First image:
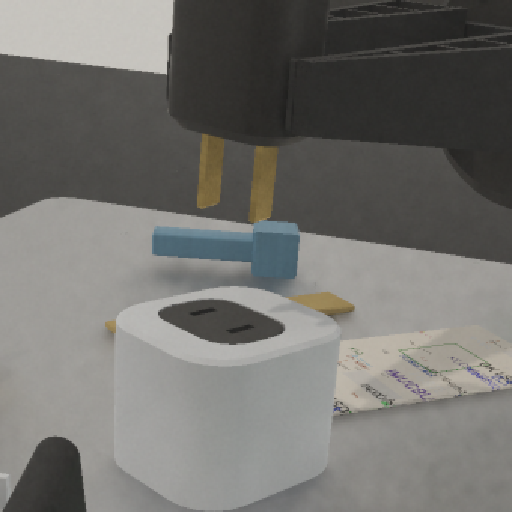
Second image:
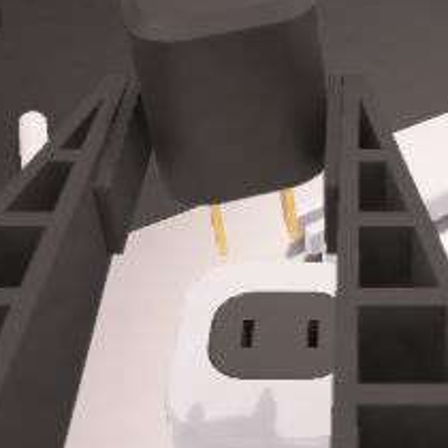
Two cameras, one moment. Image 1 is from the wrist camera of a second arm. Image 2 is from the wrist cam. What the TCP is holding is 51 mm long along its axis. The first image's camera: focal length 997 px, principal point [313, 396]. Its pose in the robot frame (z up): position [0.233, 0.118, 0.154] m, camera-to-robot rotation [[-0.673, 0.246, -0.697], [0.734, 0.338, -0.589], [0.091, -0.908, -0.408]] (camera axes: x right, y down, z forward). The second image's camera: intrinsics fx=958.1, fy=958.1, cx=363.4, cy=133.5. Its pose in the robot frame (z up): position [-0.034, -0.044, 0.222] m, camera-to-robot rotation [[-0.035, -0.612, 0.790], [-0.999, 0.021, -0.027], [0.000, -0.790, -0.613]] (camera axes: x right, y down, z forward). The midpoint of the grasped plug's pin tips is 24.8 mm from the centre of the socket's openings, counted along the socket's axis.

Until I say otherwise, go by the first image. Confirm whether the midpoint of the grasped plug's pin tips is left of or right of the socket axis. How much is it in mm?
right, 1.2 mm
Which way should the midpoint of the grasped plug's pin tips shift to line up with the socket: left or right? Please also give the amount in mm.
left, 1.2 mm
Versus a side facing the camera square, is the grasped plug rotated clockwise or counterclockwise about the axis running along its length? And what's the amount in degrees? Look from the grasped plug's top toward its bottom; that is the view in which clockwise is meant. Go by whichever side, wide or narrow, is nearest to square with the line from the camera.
clockwise, 31 deg
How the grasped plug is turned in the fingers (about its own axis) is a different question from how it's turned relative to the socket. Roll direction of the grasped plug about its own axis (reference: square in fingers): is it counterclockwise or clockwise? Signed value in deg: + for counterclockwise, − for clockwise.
16
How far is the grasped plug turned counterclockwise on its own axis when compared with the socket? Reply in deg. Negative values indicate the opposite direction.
16
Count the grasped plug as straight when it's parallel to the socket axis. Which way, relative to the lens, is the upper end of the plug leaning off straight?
Toward the lens
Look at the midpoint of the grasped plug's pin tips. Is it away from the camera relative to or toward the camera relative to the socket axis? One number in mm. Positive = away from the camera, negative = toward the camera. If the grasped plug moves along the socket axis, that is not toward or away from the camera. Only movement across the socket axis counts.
-2.9
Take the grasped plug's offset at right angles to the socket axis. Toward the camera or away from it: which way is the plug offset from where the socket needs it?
Toward
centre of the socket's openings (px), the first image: [221, 320]
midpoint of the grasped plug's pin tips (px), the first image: [233, 213]
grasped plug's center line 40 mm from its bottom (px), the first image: [251, 8]
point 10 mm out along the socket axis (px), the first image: [224, 276]
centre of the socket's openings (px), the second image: [280, 333]
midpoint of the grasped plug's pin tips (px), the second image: [256, 236]
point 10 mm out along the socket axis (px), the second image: [277, 298]
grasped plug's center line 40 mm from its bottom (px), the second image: [227, 47]
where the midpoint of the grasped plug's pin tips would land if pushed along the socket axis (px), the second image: [265, 329]
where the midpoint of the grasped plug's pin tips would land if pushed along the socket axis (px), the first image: [227, 325]
